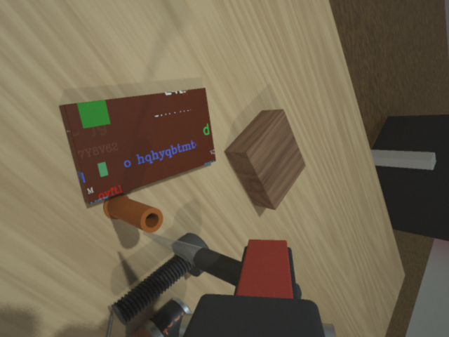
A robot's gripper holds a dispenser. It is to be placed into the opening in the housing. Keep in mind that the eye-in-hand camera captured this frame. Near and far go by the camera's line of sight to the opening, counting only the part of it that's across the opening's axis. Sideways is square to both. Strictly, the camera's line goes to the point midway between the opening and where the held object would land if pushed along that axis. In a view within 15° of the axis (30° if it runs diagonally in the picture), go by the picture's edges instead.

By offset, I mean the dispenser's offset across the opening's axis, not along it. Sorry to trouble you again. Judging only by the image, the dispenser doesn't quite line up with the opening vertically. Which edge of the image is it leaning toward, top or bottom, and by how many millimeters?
Bottom, 7 mm

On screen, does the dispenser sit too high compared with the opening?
No

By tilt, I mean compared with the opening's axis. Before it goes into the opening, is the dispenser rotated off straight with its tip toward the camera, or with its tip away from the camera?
It's rotated with its tip toward the camera.

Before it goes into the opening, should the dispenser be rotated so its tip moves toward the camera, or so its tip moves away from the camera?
It should be rotated so its tip moves away from the camera.

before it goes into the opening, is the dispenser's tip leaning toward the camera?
yes

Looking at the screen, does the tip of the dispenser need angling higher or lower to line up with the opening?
Higher

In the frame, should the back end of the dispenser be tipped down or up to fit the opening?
down

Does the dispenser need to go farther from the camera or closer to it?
Farther from the camera, by 7 mm.

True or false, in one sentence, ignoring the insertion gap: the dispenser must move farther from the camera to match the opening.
True, it must move farther from the camera.
